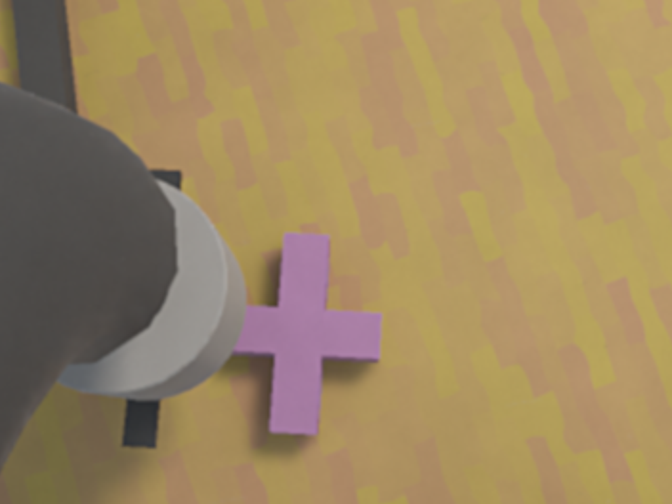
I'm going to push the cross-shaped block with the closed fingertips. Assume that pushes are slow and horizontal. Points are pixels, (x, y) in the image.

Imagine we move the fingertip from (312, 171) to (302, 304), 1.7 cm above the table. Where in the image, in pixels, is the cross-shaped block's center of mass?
(301, 334)

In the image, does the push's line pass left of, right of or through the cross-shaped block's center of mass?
Through it

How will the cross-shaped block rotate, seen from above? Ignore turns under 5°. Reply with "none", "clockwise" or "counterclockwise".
none
